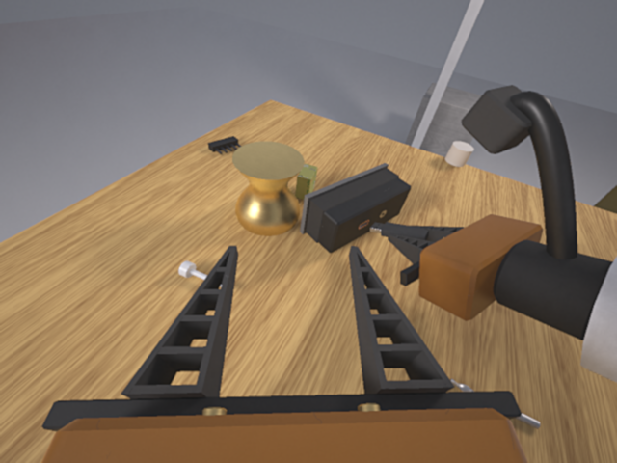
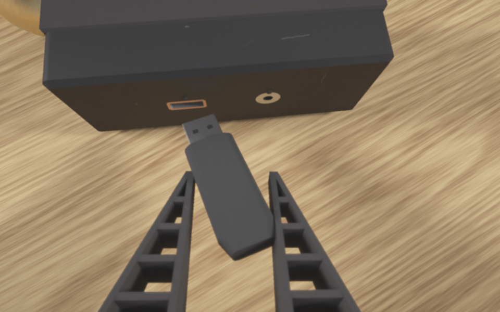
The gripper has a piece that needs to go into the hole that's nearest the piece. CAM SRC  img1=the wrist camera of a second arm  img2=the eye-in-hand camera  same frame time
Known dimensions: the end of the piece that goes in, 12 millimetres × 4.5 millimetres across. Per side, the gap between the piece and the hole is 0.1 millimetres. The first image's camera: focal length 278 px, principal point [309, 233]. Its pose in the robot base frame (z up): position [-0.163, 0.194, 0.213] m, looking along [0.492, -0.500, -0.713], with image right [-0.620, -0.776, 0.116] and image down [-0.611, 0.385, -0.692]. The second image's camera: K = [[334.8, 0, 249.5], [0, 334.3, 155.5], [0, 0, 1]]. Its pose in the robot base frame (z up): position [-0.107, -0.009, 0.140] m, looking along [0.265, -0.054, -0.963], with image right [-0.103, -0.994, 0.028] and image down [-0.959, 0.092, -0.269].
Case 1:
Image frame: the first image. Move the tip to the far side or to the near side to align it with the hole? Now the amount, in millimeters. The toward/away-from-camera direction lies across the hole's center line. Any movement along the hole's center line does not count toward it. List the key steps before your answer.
The first image: tip at [372, 226], hole at [363, 224]
The second image: tip at [199, 122], hole at [187, 104]
Let g be the gap along the axis, d the offset away from the first image's camera, and s the offset downward in the first image
s ≈ -3.7 mm
In the first image it looks 8.2 mm out along the axis: 0.92 g + 0.38 d = 8.2
In the second image it looks 4.0 mm across the axis (right is positive): 0.79 d - 0.61 s = 4.0
Solving: g = 8.0 mm, d = 2.2 mm
=> Near side, 2.2 mm
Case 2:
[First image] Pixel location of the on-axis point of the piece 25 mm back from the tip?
[397, 231]
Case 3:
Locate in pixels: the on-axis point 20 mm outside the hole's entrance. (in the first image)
[378, 236]
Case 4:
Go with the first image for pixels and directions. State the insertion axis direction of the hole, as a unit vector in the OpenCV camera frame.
[-0.62, -0.61, 0.49]
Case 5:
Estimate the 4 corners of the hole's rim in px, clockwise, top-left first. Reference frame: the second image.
[169, 103], [202, 100], [204, 106], [171, 108]
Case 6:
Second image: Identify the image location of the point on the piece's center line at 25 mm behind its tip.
[221, 174]
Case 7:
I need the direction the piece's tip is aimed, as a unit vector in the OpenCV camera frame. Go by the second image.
[-0.38, -0.73, 0.58]
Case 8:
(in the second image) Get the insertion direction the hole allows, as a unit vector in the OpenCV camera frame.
[-0.10, -0.96, 0.27]
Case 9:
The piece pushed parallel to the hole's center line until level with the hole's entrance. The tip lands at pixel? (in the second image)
[197, 102]
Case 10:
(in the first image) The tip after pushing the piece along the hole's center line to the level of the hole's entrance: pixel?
[366, 222]
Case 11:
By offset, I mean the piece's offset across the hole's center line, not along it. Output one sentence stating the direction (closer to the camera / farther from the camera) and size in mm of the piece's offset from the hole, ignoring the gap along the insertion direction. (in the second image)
The piece is 1.5 mm closer to the camera.
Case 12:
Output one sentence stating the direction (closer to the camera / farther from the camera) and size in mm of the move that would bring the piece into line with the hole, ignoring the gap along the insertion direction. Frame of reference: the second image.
Move it 1.5 mm farther from the camera.
